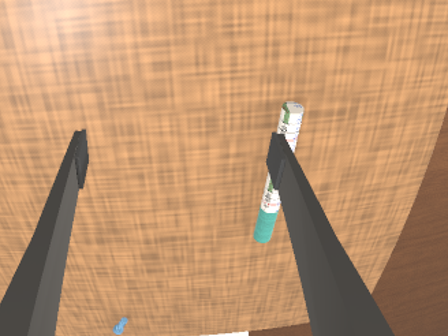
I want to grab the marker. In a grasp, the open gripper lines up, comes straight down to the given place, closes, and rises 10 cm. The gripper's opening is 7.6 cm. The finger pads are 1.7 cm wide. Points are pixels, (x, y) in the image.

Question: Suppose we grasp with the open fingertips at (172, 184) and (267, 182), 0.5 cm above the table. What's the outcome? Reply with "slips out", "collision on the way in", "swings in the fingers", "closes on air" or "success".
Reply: collision on the way in
